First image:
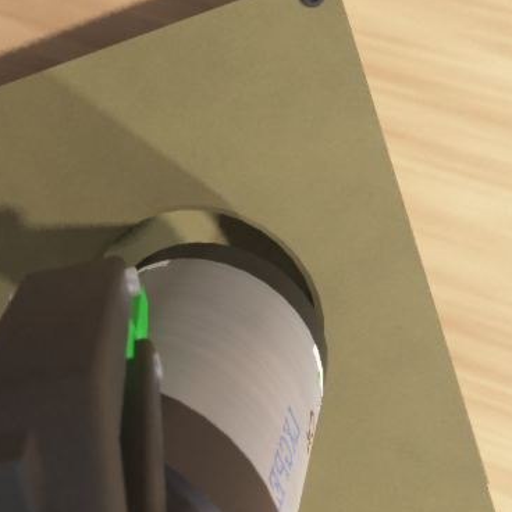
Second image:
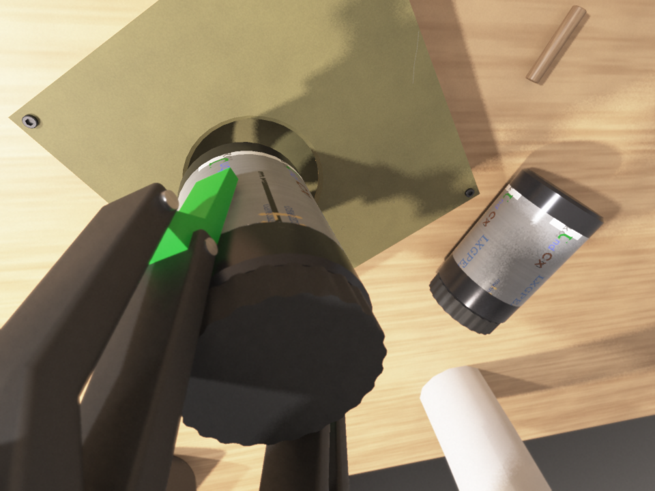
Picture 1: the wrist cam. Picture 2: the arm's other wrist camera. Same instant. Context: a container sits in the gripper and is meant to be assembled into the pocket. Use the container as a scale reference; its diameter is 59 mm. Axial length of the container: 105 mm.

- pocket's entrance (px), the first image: (196, 320)
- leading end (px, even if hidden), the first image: (213, 342)
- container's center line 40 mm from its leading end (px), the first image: (173, 422)
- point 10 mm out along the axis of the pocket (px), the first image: (190, 334)
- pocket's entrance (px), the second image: (255, 184)
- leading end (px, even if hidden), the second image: (243, 201)
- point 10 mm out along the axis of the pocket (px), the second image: (257, 194)
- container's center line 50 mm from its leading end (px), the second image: (257, 260)
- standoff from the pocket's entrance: 13.4 mm
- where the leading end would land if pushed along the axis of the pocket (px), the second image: (242, 188)
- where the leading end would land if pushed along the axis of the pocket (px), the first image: (220, 323)

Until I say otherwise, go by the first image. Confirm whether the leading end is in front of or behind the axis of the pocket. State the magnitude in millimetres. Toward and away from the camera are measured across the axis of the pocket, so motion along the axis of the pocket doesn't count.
in front, 2.2 mm

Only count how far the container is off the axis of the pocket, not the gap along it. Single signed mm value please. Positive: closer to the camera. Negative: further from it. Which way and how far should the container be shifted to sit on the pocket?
-2.2

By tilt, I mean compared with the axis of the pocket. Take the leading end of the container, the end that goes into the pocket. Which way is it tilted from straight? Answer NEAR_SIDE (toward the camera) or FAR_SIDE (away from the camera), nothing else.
NEAR_SIDE

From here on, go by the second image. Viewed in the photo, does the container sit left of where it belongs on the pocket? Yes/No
Yes

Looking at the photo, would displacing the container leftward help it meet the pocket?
No
